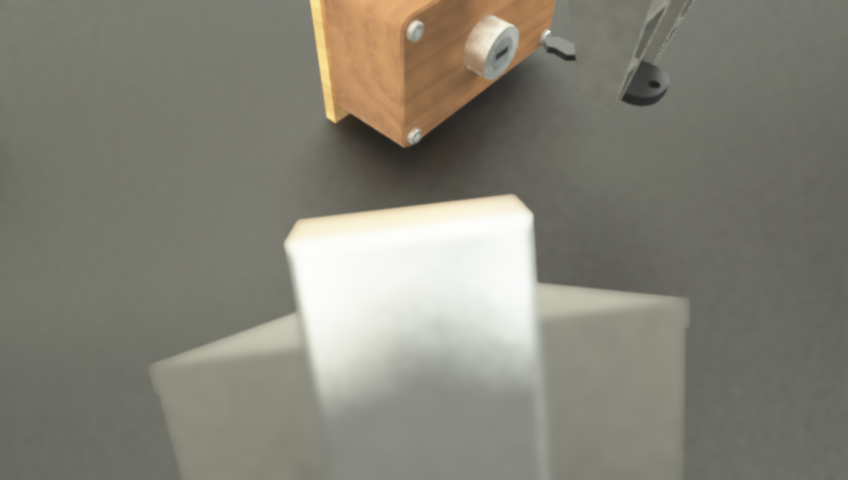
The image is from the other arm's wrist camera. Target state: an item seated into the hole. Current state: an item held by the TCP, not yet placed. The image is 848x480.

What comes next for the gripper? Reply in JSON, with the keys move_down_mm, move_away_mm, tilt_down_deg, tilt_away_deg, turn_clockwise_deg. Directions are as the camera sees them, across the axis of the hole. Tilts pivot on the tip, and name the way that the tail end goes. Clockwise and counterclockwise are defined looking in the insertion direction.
{"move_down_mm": 10.0, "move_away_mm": 8.2, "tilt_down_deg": 2, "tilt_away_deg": 0, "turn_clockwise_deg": 1}
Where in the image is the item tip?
(545,41)
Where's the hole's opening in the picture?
(501,53)
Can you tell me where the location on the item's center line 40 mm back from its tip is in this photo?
(651,88)
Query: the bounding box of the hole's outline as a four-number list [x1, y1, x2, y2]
[495, 45, 508, 61]
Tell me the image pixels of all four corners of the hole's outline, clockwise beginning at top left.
(495,54), (508,45), (507,52), (495,61)
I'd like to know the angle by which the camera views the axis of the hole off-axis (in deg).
64 degrees
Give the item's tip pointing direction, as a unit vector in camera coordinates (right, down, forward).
[-0.76, -0.50, 0.41]
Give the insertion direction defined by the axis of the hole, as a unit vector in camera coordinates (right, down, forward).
[-0.75, -0.53, 0.39]
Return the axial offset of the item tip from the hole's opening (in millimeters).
17 mm
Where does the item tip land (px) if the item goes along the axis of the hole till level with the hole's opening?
(505,22)
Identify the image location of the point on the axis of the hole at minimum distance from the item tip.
(539,72)
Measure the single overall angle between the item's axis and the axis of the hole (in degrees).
2 degrees
